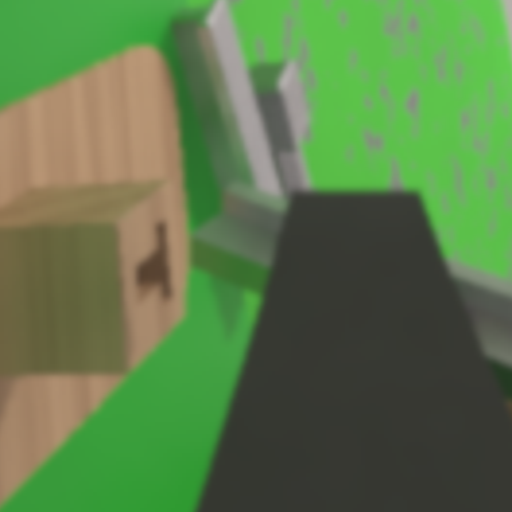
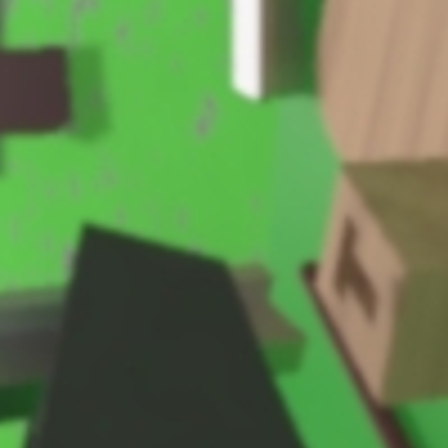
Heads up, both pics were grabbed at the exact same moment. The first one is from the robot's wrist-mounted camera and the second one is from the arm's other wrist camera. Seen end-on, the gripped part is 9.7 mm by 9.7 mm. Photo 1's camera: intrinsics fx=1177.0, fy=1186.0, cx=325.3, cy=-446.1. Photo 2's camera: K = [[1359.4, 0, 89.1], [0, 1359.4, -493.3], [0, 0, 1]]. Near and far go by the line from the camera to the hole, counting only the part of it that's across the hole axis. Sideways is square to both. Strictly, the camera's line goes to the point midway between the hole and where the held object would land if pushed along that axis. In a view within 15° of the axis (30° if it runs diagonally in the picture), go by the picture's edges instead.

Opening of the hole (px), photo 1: (153, 271)
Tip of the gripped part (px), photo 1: (210, 232)
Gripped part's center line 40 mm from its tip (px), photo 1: (479, 339)
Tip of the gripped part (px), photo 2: (280, 326)
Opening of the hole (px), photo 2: (357, 279)
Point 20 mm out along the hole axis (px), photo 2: (198, 292)
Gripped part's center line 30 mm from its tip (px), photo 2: (71, 357)
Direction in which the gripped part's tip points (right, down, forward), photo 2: [0.80, 0.23, 0.56]
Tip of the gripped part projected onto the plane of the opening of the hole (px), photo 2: (353, 320)
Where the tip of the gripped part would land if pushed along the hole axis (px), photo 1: (146, 234)
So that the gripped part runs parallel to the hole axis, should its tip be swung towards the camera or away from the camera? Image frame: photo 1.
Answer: Towards
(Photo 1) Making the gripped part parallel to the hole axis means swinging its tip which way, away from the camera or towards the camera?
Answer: Towards
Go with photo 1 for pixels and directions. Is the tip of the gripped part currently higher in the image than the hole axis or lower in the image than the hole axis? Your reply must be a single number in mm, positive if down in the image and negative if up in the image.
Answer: -4
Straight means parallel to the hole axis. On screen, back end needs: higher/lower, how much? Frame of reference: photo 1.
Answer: Higher, 17°
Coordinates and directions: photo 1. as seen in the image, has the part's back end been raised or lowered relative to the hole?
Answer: it's been lowered.
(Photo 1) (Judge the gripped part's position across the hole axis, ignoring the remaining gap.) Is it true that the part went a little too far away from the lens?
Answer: No
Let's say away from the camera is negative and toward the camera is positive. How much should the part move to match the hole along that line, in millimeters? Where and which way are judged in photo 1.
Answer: -2 mm
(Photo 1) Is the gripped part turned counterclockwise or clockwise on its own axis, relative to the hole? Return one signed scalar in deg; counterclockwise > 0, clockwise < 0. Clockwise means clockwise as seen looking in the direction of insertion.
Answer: 8
